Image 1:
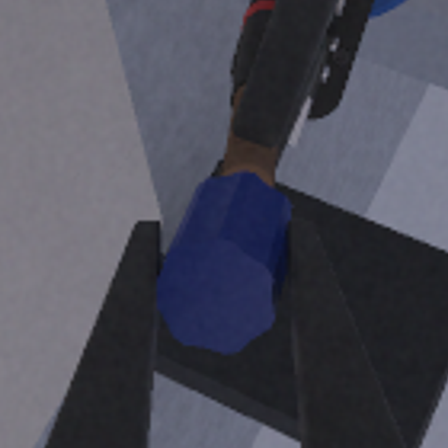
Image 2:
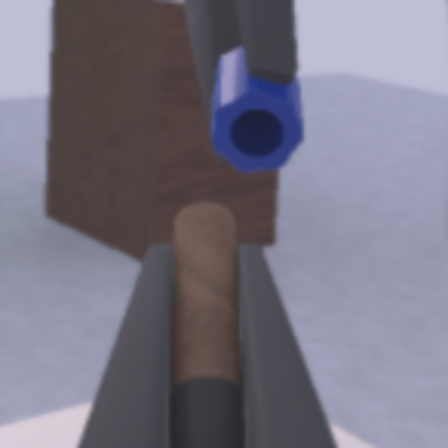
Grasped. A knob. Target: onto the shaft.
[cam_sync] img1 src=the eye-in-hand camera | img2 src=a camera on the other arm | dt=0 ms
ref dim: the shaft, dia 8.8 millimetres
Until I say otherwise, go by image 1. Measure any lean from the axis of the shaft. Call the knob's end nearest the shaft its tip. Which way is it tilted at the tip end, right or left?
right
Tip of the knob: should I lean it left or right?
Left.
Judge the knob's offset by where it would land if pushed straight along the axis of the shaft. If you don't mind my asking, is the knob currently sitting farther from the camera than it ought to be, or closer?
closer
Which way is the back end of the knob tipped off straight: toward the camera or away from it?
The back end is tipped toward the camera.
